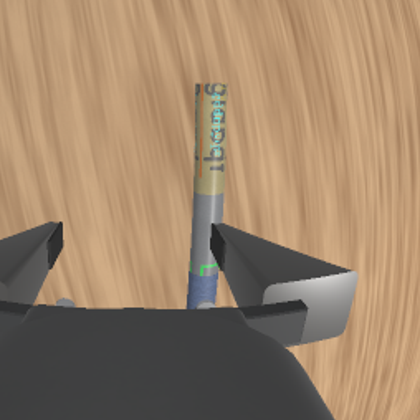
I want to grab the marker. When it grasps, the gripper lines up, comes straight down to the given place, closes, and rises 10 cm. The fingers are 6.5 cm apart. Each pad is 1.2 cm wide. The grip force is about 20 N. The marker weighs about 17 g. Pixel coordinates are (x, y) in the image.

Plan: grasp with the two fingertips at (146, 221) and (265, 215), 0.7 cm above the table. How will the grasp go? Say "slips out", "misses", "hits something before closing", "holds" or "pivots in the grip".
holds
